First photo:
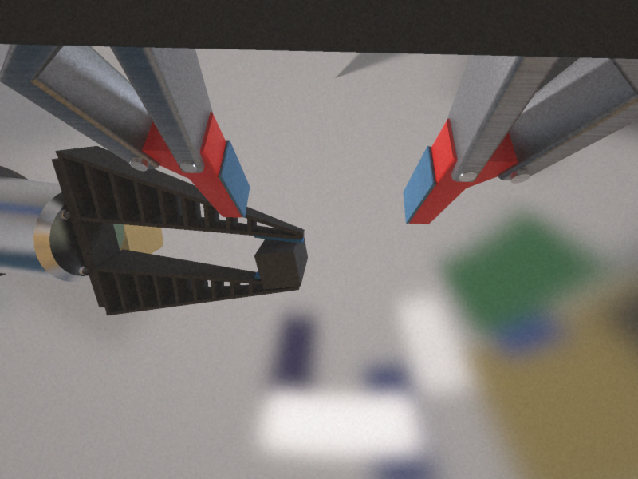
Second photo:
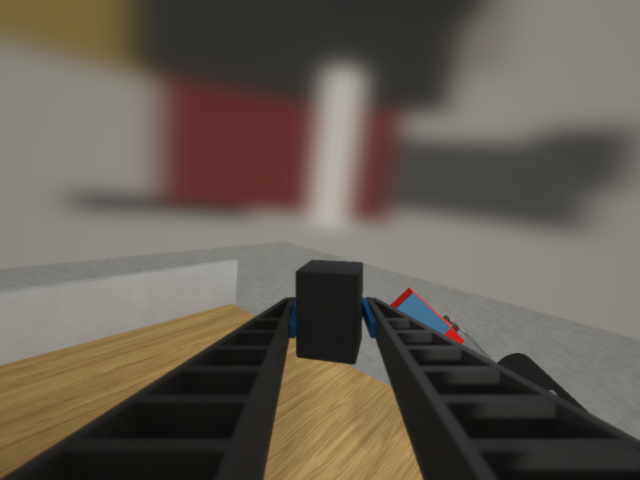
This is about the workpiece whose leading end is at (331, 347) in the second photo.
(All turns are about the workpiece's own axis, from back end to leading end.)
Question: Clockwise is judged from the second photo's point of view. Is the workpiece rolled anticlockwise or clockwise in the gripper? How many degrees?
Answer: Clockwise, 13.6°

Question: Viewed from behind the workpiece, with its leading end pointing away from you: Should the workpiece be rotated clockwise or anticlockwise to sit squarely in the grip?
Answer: Anticlockwise

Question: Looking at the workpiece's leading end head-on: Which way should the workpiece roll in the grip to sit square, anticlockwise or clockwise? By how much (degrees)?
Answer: Clockwise, 13.6°

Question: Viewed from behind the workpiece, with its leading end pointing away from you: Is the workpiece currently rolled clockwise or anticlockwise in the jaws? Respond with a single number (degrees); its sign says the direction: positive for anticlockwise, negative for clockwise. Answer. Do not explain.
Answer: -13.6
